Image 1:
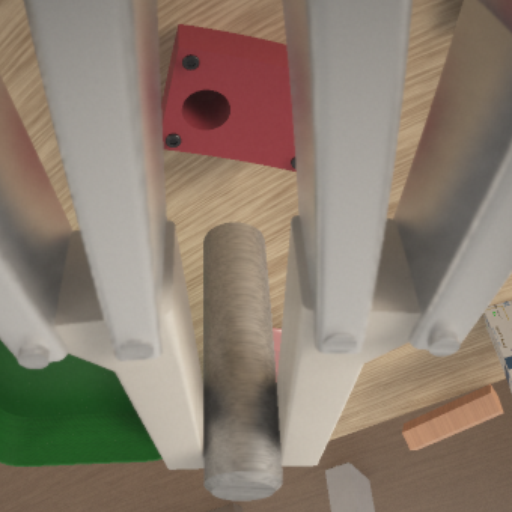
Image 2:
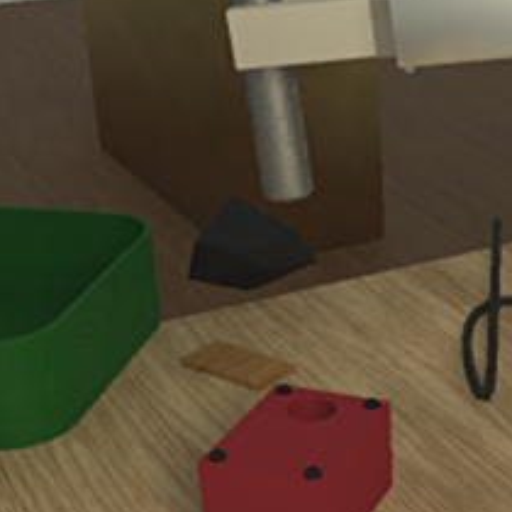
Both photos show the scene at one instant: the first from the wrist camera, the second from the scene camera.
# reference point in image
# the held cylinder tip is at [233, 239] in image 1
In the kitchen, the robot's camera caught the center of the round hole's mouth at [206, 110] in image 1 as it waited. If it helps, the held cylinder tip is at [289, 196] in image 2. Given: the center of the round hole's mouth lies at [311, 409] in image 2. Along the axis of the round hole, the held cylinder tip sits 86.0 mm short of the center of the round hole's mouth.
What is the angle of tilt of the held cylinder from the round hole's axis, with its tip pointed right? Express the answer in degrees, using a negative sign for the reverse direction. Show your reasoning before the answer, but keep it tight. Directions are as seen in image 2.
Tip at [289, 196]
30 mm back along its center line: [275, 110]
If it were straight, that would be at [283, 111]
The difference has a component of 8.9 px left
At about 2.98 px/mm, that's 8.9 / 2.98 = 3.0 mm
Its tail end leans asin(3.0 / 30) = 6° that way, so its tip points right
So: +6
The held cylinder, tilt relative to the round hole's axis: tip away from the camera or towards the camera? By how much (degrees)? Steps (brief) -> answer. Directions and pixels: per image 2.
If it were straight, the held cylinder would be seen about 71° from end-on
It's seen about 75° from end-on
Its tail end leans 75 - 71 = 4° away from the camera, so its tip points towards the camera
So: towards, 4°
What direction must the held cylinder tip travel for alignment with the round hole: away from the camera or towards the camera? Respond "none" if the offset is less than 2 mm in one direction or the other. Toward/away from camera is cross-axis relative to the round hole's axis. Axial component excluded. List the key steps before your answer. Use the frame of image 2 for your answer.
Image 2: tip at [289, 196], round hole at [311, 409]
Image 1: tip at [233, 239], round hole at [206, 110]
Let g be the gap along the axis, d the offset away from image 2's camera, and s the offset to the right in image 2
s ≈ -3.0 mm
In image 2 it looks 74.3 mm out along the axis: 0.88 g + 0.47 d = 74.3
In image 1 it looks 3.7 mm across the axis (right is positive): -0.99 d - 0.15 s = 3.7
Solving: g = 86.2 mm, d = -3.3 mm
So: away
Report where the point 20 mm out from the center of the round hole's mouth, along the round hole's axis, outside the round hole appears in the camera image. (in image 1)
[208, 131]
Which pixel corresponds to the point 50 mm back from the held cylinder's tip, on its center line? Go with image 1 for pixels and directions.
[240, 391]
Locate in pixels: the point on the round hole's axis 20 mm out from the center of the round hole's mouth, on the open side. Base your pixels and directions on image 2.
[308, 362]
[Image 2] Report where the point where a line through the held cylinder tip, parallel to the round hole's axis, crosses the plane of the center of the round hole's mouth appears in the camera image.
[303, 414]
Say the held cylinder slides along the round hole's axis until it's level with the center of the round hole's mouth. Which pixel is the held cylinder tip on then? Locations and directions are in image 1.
[216, 114]
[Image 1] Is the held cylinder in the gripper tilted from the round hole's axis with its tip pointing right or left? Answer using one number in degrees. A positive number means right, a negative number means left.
+3
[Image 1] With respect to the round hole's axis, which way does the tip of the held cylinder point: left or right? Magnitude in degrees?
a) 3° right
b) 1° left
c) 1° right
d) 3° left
a
